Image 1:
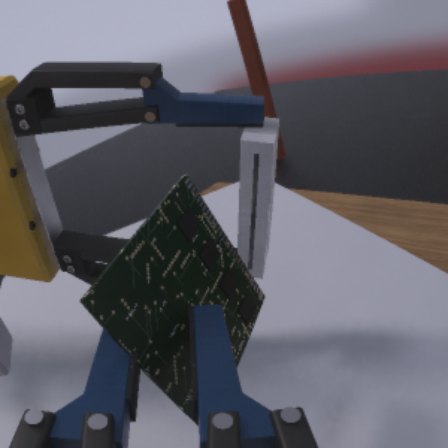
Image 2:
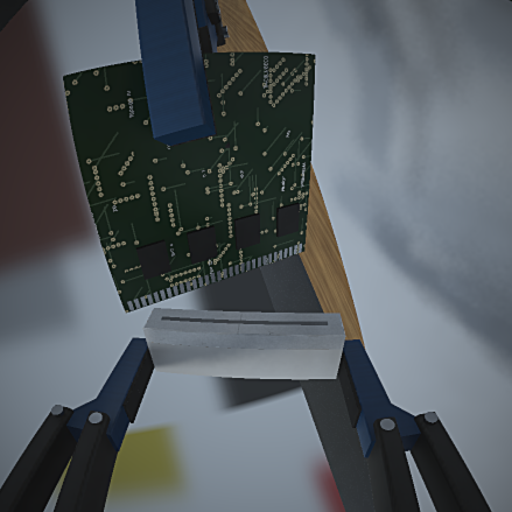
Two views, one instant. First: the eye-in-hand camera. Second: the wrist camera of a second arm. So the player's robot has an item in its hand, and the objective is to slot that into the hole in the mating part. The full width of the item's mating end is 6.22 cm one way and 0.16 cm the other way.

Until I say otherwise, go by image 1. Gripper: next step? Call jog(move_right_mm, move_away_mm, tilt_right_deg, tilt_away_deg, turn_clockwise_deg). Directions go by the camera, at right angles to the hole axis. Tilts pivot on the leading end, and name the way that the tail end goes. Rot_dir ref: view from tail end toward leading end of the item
jog(7.6, 4.0, 7, -1, 32)
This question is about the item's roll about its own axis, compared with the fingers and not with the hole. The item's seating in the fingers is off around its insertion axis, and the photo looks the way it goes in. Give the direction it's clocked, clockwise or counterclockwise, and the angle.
counterclockwise, 34°
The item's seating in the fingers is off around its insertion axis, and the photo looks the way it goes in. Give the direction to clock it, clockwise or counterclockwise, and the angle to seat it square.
clockwise, 34°
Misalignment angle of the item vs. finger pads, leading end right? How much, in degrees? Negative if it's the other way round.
25
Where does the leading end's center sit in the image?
(227, 240)
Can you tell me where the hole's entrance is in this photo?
(253, 218)
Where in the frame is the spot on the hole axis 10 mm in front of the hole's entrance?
(249, 232)
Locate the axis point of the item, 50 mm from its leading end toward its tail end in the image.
(172, 340)
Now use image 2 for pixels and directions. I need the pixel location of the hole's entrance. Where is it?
(242, 322)
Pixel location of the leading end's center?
(221, 279)
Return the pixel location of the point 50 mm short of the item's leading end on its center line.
(206, 112)
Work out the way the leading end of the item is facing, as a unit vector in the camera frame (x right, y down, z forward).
[0.01, 0.81, 0.59]
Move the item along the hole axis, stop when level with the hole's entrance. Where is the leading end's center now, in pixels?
(226, 333)
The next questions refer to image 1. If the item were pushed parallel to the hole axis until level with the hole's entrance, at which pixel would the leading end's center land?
(238, 206)
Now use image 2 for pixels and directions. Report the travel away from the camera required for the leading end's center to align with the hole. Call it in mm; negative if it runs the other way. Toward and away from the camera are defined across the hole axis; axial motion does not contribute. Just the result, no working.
5.9
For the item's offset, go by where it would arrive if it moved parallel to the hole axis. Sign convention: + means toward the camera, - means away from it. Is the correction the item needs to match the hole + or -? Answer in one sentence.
The correction is -.
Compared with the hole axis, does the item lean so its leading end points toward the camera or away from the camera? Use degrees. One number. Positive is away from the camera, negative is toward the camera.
8
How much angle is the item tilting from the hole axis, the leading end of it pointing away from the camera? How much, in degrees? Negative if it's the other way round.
8
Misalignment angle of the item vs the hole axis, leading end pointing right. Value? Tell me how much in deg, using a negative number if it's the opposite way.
1
